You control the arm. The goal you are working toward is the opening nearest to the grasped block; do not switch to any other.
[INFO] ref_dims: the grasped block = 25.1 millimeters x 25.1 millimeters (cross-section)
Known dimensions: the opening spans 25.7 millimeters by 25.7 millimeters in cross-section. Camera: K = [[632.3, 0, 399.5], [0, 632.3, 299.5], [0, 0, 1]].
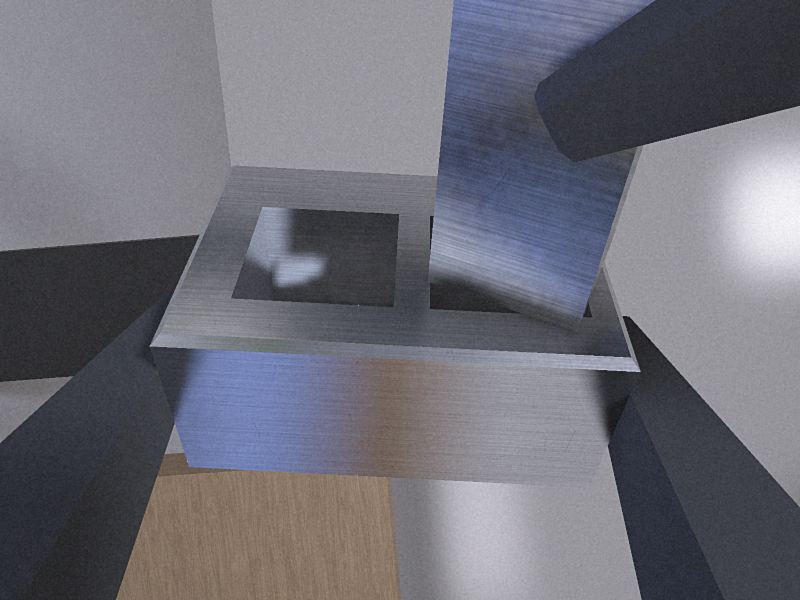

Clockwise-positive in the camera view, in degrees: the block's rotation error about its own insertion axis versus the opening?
24°
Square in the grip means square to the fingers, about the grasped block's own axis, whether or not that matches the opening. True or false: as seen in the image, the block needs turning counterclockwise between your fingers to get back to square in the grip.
True
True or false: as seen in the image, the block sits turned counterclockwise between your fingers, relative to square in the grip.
False
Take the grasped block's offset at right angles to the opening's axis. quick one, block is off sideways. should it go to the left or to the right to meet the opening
to the left
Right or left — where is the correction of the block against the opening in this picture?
Left
